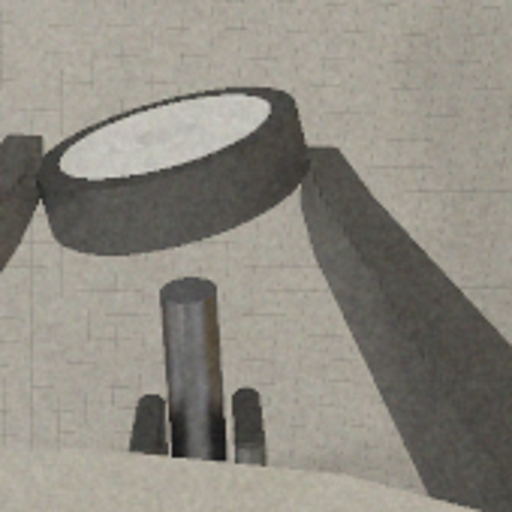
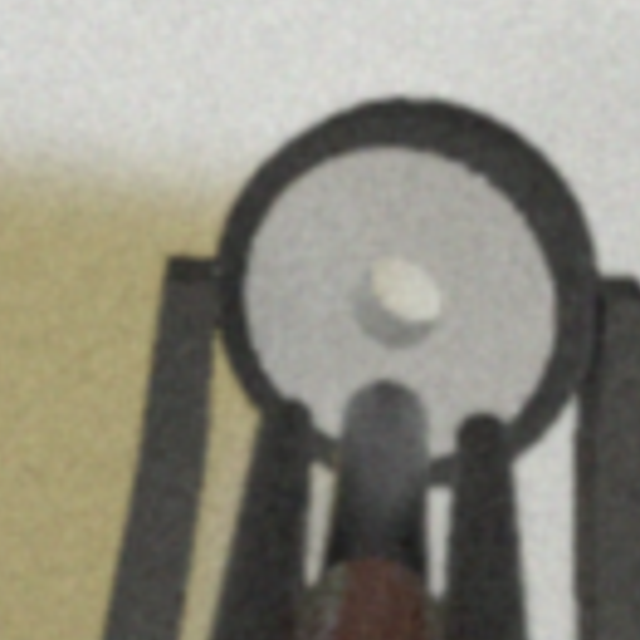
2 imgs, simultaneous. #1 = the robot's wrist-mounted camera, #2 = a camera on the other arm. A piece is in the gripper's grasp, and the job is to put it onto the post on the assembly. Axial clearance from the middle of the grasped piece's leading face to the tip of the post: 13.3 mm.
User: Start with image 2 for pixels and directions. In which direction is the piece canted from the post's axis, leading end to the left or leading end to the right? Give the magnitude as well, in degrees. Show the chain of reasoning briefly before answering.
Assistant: Leading end at [395, 305]
10 mm back along its center line: [412, 280]
If it were straight, that would be at [397, 279]
The difference has a component of 15.6 px to the right
At about 8.33 px/mm, that's 15.6 / 8.33 = 1.9 mm
Its tail end leans asin(1.9 / 10) = 11° that way, so its leading end points to the left
So: 11 degrees left

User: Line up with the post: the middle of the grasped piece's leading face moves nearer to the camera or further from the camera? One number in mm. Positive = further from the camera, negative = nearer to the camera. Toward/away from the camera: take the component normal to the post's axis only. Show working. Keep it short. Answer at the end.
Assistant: Image 2: leading end at [395, 305], post at [385, 422]
Image 1: leading end at [182, 194], post at [187, 290]
Let g be the gap along the axis, d the offset away from image 2's camera, and s the offset to the right in image 2
s ≈ 0.2 mm
In image 2 it looks 12.9 mm out along the axis: 0.38 g - 0.92 d = 12.9
In image 1 it looks 15.7 mm out along the axis: 0.9 g - 0.44 d + 0.02 s = 15.7
Solving: g = 13.3 mm, d = -8.5 mm
So: +8.5
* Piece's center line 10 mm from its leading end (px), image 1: [166, 139]
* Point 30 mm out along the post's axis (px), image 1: [175, 112]
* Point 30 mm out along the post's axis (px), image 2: [391, 328]
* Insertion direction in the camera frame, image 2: [-0.05, 0.14, -0.99]
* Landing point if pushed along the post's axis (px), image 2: [392, 345]
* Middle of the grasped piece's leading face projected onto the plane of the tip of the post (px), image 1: [187, 267]
